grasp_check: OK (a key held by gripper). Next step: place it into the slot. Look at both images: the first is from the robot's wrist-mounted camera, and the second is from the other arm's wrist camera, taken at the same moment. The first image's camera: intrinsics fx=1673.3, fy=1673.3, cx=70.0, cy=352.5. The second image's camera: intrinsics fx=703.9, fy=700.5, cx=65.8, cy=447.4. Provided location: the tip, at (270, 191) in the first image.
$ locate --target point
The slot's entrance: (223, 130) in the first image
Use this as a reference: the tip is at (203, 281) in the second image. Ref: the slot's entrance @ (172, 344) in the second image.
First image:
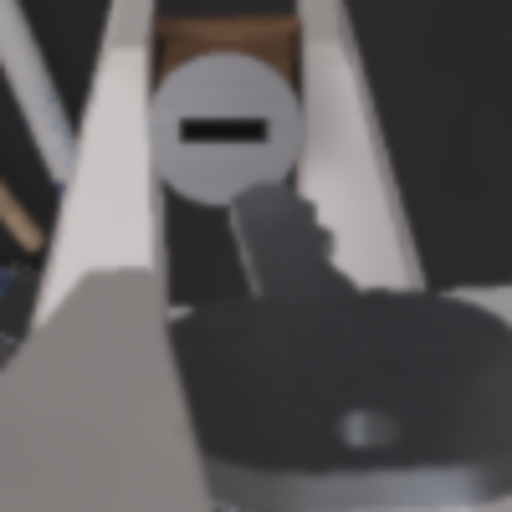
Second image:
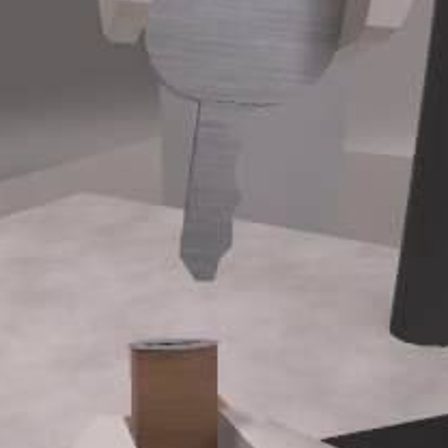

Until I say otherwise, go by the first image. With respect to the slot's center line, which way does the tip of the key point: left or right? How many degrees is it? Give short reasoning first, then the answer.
Tip at (270, 191)
30 mm back along its center line: (335, 362)
If it were straight, that would be at (276, 326)
The difference has a component of 58.9 px right
At about 15.52 px/mm, that's 58.9 / 15.52 = 3.8 mm
Its tail end leans asin(3.8 / 30) = 7° that way, so its tip points left
=> 7° left
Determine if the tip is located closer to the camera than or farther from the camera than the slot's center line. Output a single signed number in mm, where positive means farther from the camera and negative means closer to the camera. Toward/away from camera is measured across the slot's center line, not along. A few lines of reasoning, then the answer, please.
The first image: tip at (270, 191), slot at (223, 130)
The second image: tip at (203, 281), slot at (172, 344)
Let g be the gap along the axis, d the offset away from the first image's camera, and s the offset to the right in the first image
s ≈ 3.9 mm
In the first image it looks 4.8 mm out along the axis: 0.26 g + 0.97 d - 0.05 s = 4.8
In the second image it looks 8.3 mm out along the axis: 0.99 g - 0.11 d + 0.02 s = 8.3
Solving: g = 8.6 mm, d = 2.8 mm
=> 2.8
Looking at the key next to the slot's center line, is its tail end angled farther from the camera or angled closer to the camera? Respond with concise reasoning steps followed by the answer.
If it were straight, the key would be seen about 17° from end-on
It's seen about 23° from end-on
Its tail end leans 23 - 17 = 6° farther from the camera, so its tip points closer to the camera
=> farther
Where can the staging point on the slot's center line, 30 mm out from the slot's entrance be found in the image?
(218, 242)
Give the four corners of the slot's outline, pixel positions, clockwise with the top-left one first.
(178, 118), (269, 116), (269, 142), (178, 144)
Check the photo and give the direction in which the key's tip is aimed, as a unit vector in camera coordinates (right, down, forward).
[-0.03, -0.46, 0.89]
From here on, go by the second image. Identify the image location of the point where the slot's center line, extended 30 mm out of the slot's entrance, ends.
(169, 117)
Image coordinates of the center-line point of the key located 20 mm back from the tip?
(226, 120)
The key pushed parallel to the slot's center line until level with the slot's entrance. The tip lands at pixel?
(203, 344)
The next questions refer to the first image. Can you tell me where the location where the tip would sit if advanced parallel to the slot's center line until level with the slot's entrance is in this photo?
(269, 162)
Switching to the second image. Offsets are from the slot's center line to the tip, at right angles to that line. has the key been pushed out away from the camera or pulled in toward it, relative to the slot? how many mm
pulled in toward the camera, 2.1 mm
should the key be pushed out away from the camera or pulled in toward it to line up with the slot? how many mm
pushed out away from the camera, 2.1 mm
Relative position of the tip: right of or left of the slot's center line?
right
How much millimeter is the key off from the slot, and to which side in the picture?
4.4 mm to the right
